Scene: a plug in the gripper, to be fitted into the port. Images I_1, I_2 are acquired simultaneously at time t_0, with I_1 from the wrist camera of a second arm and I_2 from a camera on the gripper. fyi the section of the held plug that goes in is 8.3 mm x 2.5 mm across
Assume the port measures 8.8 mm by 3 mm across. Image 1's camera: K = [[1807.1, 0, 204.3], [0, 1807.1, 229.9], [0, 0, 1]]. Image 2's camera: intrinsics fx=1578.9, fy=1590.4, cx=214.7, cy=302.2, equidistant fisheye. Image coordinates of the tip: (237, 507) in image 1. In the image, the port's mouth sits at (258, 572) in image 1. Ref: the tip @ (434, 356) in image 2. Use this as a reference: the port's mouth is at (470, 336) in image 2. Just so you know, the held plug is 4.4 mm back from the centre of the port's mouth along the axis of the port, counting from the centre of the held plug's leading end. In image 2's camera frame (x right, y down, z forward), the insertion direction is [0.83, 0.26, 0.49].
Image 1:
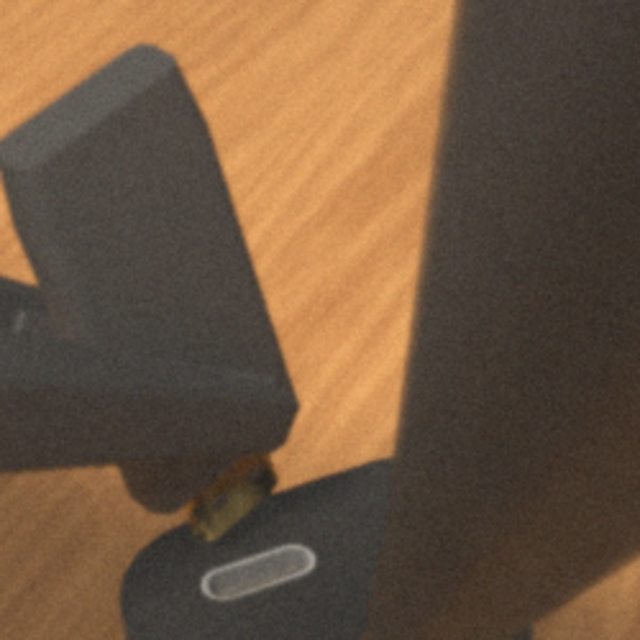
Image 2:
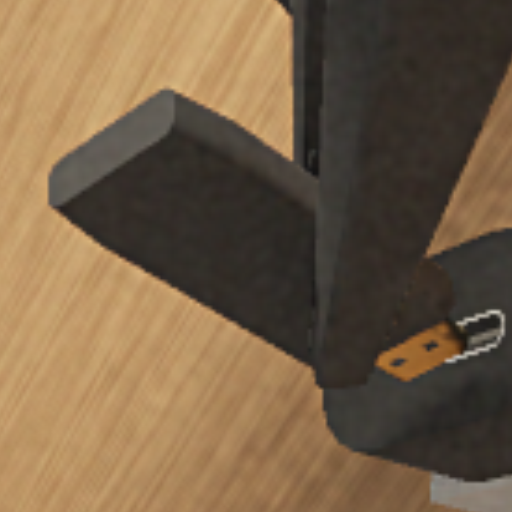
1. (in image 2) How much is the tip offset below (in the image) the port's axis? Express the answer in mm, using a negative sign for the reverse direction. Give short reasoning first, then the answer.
Tip at (434, 356), port at (470, 336)
Gap along the axis ≈ 4.4 mm
Pushed straight in, it lands at (470, 368)
Its miss has a component of 29.7 px down in the image
Scale that way ≈ 10.87 px/mm
Offset = 29.7 / 10.87 = 2.7 mm
So: 2.7

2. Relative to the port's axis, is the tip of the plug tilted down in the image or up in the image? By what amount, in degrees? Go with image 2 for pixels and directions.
Down, 10°

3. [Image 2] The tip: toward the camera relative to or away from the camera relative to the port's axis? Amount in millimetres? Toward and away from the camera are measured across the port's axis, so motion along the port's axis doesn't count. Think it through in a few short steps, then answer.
Image 2: tip at (434, 356), port at (470, 336)
Image 1: tip at (237, 507), port at (258, 572)
Let g be the gap along the axis, d the offset away from image 2's camera, and s the offset downward in image 2
s ≈ 2.7 mm
In image 2 it looks 2.6 mm out along the axis: 0.78 g + 0.62 d - 0.01 s = 2.6
In image 1 it looks -1.2 mm across the axis (right is positive): 1.0 d + 0.08 s = -1.2
Solving: g = 4.5 mm, d = -1.4 mm
So: Toward, 1.4 mm

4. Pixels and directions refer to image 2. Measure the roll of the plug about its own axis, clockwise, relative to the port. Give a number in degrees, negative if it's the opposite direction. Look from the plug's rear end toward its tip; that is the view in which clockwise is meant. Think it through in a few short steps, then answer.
Across its tip, its midline runs from (398, 374) to (470, 337)
Matched to the port, that would run from (398, 362) to (471, 349)
So it's rolled about 17° counterclockwise
So: -17

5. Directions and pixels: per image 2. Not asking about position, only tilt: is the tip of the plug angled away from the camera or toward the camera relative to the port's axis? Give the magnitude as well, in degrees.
Away, 10°

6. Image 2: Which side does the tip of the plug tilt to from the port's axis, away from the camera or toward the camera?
Away

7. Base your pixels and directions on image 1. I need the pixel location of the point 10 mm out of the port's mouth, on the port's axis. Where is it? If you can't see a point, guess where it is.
(250, 473)

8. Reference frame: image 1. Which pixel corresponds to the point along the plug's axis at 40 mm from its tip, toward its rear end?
(90, 117)

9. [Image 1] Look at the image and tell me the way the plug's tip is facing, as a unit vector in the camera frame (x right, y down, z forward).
[0.25, 0.73, 0.64]

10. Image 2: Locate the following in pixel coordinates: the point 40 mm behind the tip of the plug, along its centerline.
(119, 155)

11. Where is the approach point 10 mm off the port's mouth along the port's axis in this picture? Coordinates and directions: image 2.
(387, 308)

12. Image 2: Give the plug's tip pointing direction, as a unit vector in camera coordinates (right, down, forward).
[0.67, 0.39, 0.62]

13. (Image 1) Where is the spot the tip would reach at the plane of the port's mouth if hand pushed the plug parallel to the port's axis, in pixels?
(241, 549)
